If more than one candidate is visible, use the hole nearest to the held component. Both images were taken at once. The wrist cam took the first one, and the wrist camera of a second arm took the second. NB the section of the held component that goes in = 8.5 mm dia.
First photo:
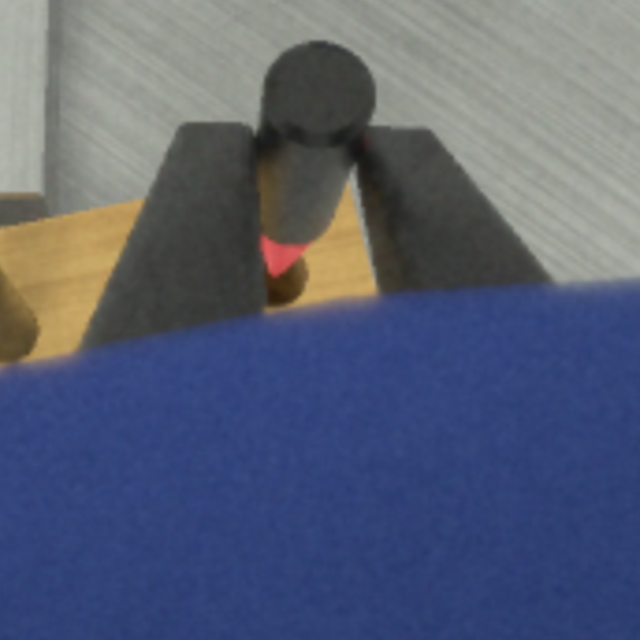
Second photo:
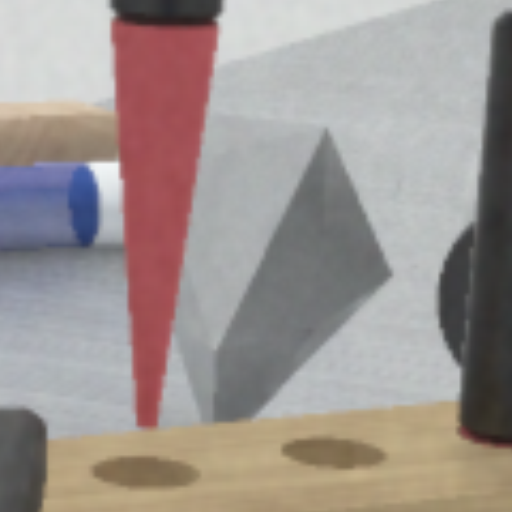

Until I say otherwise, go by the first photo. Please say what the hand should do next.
It's lined up and straight, so guide it straight in.
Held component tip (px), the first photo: (275, 269)
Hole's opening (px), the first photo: (273, 274)
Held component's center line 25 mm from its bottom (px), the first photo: (287, 222)
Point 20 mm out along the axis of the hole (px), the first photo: (282, 240)
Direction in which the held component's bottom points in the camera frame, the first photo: [0.03, 0.28, 0.96]
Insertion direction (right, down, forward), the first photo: [0.03, 0.29, 0.96]
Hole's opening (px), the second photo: (145, 472)
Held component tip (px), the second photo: (146, 425)
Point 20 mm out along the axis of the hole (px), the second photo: (157, 229)
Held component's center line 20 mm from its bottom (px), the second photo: (158, 179)
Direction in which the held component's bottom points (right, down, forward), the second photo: [-0.04, 0.96, 0.29]
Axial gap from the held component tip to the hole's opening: 3.9 mm
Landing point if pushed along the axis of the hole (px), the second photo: (144, 472)
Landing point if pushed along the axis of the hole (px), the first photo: (274, 275)
